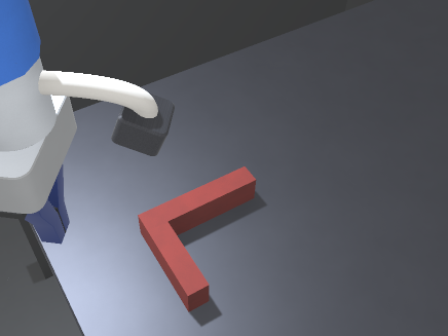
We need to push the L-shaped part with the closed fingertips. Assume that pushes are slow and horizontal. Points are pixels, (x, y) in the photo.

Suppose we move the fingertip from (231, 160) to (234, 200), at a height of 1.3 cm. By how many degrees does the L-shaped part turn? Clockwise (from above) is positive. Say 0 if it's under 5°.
22

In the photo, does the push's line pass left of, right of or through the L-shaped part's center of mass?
Right of it

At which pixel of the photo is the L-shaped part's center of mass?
(191, 227)
